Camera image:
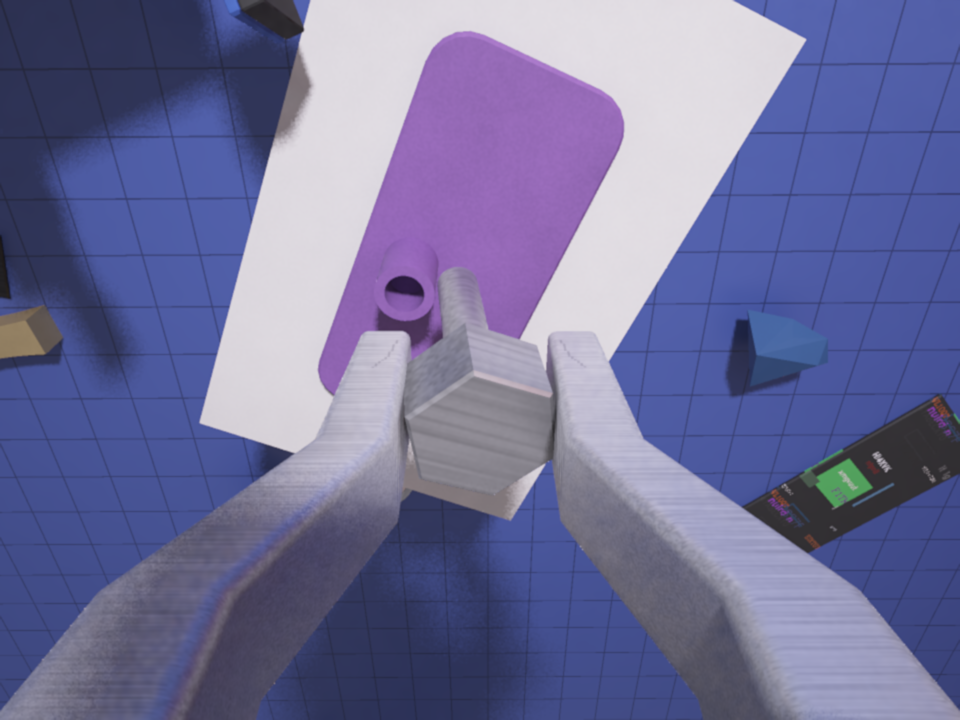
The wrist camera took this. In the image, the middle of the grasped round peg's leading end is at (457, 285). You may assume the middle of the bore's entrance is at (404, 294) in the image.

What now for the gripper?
Tilt the grasped round peg's back end 6.5 degrees left and 2.0 degrees toward the camera, pivoting on its tip. Shift the grasped round peg 10.2 mm left and 8.1 mm away from the camera. Then guide it straight in.
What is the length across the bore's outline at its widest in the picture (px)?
40 px
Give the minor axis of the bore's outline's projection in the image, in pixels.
36 px
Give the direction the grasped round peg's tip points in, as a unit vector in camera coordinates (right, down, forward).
[-0.11, -0.56, 0.82]
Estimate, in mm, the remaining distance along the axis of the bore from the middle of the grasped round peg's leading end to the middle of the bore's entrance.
9.4 mm
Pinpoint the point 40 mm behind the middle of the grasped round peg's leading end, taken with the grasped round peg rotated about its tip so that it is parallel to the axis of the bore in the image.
(450, 406)
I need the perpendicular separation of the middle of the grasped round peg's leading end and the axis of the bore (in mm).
13.0 mm
